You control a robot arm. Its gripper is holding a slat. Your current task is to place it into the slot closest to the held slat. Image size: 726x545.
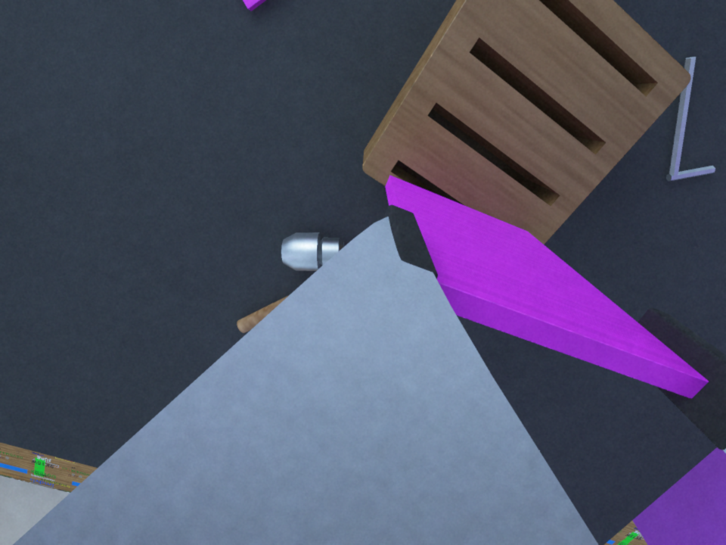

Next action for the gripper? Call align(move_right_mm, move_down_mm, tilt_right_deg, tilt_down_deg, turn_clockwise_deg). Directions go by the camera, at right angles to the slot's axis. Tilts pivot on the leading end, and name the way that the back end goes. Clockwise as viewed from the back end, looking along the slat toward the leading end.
align(0.0, 0.0, 0, 0, 11)
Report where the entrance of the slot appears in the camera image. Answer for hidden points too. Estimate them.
[457, 208]
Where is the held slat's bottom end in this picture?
[458, 209]
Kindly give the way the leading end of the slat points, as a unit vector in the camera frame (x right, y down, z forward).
[0.00, -0.42, 0.91]
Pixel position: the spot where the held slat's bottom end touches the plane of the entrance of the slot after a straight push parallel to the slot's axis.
[457, 208]
